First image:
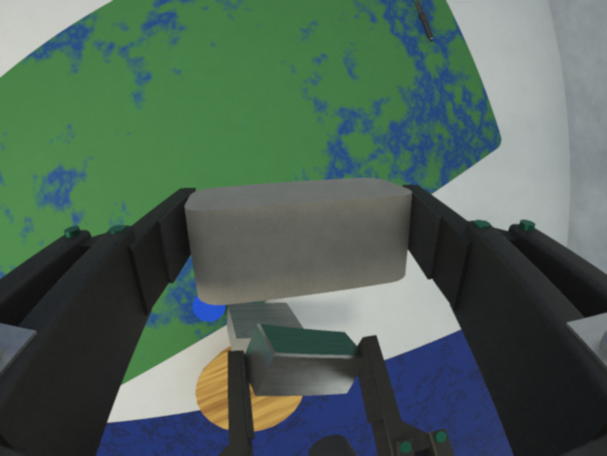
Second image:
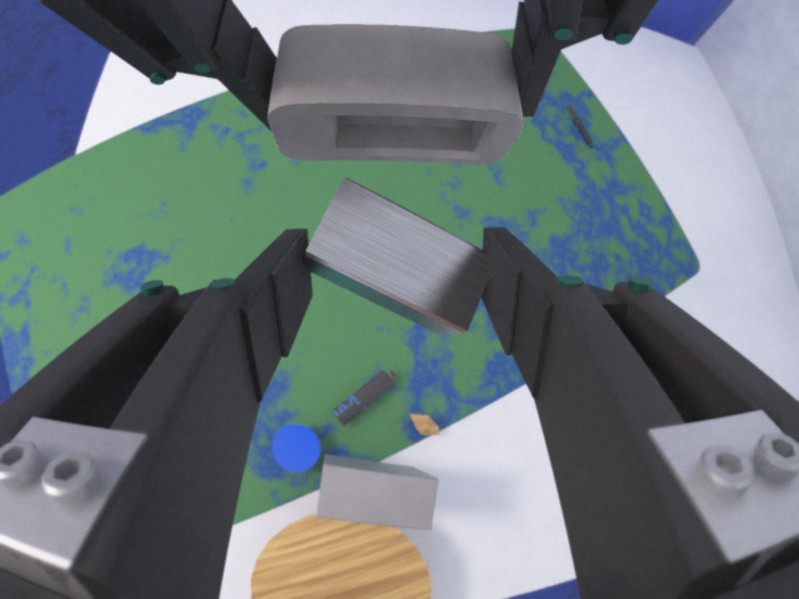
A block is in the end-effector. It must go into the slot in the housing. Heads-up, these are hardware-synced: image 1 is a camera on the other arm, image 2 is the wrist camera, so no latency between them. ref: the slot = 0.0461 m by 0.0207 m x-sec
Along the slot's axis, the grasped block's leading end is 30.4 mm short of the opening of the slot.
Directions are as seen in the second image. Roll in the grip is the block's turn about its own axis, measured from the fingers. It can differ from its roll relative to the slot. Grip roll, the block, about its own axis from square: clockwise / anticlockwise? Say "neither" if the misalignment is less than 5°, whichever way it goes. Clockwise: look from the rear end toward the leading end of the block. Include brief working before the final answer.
Across its leading end, its midline runs from (342, 189) to (478, 261)
Square in the fingers, that would run from (341, 198) to (485, 255)
So it's rolled about 17° clockwise
=> clockwise
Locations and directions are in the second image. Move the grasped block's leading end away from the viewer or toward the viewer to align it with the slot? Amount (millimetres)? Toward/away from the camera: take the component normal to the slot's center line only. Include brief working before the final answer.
The second image: leading end at (412, 225), slot at (409, 138)
The first image: leading end at (315, 341), slot at (311, 269)
Let g be the gap along the axis, d the offset away from the second image's camera, and s the offset to the right in the second image
s ≈ 0.5 mm
In the second image it looks 24.1 mm out along the axis: 0.86 g + 0.5 d = 24.1
In the first image it looks 29.2 mm out along the axis: 0.9 g - 0.42 d - 0.05 s = 29.2
Solving: g = 30.5 mm, d = -4.2 mm
=> away, 4.2 mm
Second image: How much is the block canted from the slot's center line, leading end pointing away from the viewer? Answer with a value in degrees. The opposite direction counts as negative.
4
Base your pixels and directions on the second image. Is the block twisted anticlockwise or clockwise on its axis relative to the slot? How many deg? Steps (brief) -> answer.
Across its leading end, its midline runs from (342, 189) to (478, 261)
Matched to the slot, that would run from (341, 195) to (483, 257)
So it's rolled about 12° clockwise
=> clockwise, 12°
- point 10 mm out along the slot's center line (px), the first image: (311, 293)
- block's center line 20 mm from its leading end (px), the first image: (297, 377)
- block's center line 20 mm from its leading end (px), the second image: (383, 290)
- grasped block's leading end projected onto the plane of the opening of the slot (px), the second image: (410, 131)
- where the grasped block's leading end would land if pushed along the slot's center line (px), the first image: (314, 274)
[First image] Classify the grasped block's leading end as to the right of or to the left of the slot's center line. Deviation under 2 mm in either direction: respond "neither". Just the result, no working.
neither
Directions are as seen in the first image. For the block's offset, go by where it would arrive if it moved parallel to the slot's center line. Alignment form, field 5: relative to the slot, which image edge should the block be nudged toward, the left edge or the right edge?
Left edge
